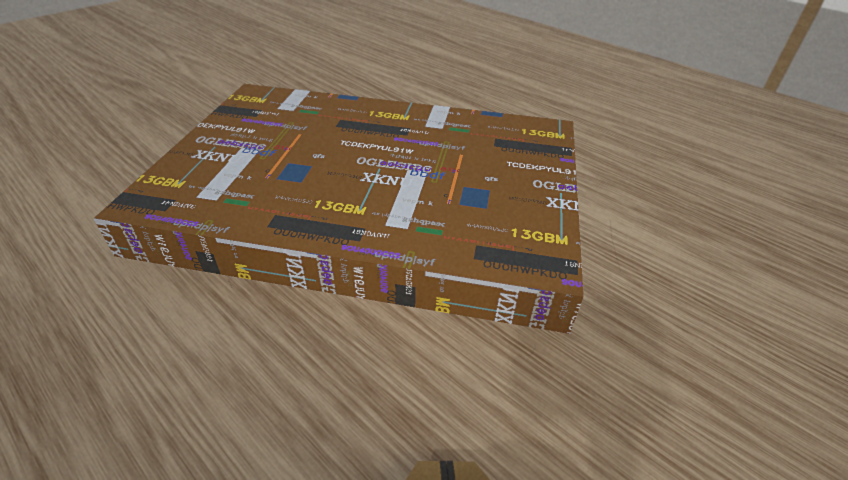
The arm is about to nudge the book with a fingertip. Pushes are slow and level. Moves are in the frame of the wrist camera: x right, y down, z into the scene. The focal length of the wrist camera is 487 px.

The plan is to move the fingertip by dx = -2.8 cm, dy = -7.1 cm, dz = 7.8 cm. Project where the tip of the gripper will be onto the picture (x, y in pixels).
(378, 239)

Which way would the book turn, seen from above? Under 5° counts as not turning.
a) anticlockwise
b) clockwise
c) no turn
c
